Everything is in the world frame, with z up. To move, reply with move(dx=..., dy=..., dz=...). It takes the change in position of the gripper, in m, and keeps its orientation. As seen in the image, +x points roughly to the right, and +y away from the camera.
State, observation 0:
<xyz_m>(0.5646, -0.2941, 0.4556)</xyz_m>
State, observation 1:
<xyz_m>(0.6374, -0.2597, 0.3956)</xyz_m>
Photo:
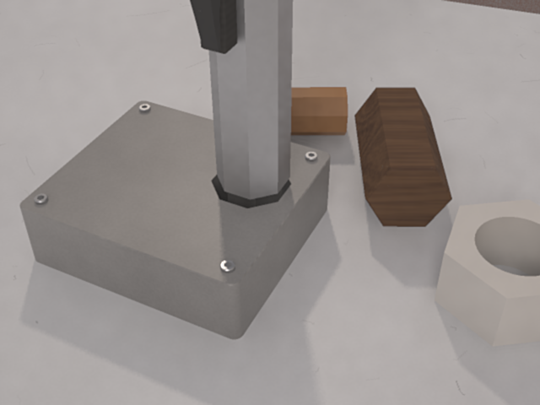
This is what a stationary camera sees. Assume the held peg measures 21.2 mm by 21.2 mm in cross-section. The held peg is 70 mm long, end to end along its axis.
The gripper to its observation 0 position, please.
move(dx=-0.0728, dy=-0.0344, dz=0.0600)
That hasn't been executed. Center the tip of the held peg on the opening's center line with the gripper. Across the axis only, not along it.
move(dx=-0.0008, dy=-0.0001, dz=0.0000)
